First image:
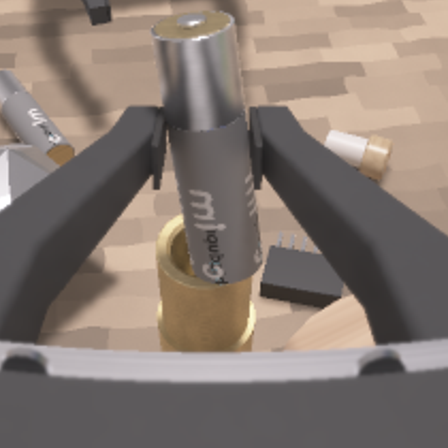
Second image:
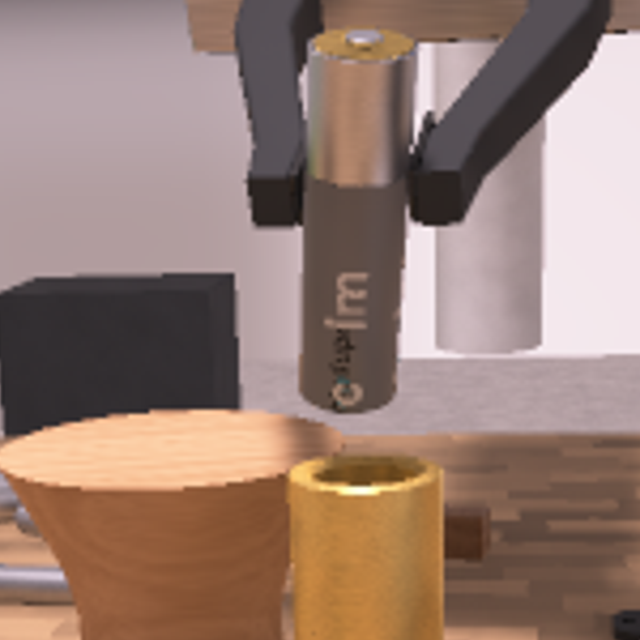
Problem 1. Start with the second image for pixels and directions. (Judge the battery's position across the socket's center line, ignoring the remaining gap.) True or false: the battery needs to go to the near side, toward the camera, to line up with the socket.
True
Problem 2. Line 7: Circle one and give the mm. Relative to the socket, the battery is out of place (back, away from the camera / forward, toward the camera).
Back, away from the camera, 14 mm
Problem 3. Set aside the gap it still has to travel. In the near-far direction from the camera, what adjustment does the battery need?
Move it nearer the camera.
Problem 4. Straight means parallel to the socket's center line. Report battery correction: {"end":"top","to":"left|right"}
{"end":"top","to":"left"}
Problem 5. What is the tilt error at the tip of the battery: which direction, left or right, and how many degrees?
Left, 3.7°
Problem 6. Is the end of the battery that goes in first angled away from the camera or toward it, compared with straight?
away
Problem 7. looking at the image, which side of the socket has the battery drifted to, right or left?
left
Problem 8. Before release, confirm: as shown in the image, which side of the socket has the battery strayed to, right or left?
Left
